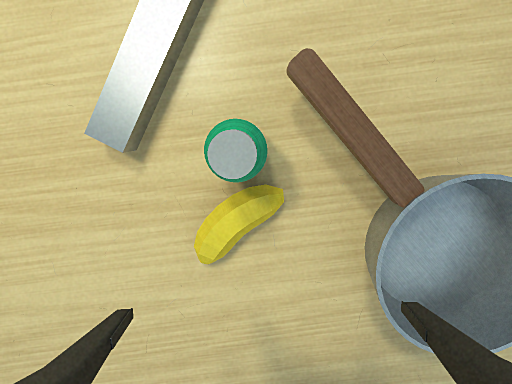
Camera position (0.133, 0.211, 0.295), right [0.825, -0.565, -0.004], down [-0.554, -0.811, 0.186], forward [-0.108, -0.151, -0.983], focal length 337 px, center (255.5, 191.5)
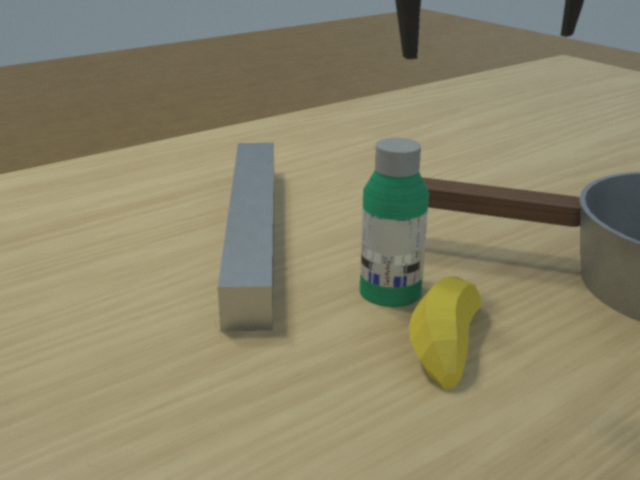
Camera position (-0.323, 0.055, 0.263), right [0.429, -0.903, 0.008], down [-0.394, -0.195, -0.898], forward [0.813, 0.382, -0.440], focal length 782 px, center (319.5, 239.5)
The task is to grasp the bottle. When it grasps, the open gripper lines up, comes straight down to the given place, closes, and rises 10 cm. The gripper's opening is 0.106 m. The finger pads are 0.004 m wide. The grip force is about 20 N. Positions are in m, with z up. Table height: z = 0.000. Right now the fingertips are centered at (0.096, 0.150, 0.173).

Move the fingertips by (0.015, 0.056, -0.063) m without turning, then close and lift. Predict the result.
The fingers miss it, and close on air.
